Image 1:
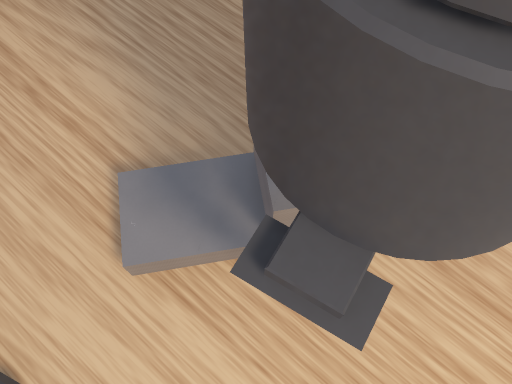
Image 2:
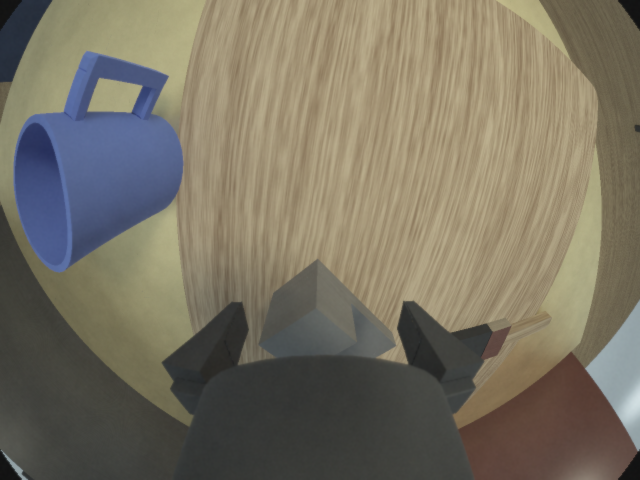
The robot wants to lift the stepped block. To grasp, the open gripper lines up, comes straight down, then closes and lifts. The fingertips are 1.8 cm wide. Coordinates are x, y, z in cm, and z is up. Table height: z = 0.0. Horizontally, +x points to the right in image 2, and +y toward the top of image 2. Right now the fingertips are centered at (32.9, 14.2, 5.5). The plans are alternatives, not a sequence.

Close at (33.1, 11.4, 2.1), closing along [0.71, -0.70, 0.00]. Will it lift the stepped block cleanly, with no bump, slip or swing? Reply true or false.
true

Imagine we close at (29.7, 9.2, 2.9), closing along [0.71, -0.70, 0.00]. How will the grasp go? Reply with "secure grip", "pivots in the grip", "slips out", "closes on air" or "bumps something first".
closes on air

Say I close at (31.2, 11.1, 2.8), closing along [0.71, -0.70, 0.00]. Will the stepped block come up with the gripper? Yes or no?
Yes

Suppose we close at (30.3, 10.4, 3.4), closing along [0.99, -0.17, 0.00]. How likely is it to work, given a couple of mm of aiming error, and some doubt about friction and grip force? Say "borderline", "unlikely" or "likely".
unlikely

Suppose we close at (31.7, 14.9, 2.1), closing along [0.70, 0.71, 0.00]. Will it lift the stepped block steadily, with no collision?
No

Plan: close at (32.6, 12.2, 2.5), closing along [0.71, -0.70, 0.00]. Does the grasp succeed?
Yes
